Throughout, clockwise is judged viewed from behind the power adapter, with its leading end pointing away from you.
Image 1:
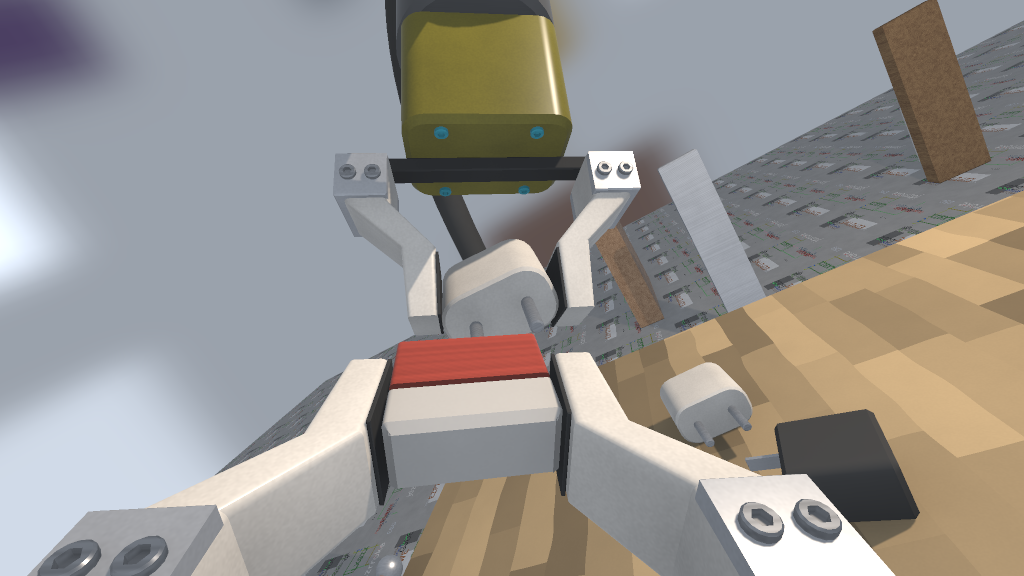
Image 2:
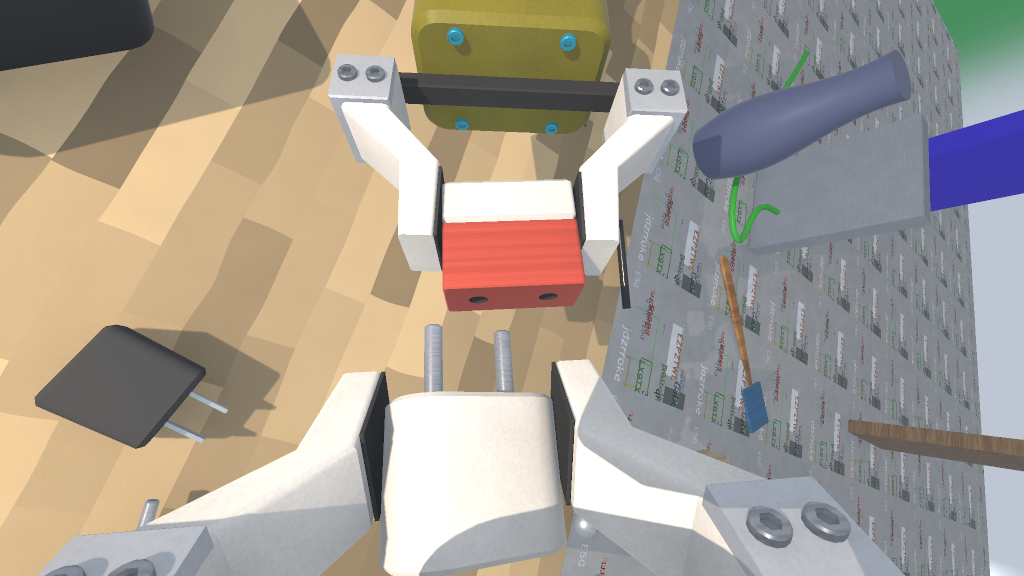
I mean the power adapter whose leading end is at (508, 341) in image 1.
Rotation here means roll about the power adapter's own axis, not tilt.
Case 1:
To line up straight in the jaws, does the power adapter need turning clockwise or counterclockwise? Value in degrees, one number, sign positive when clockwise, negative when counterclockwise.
-25
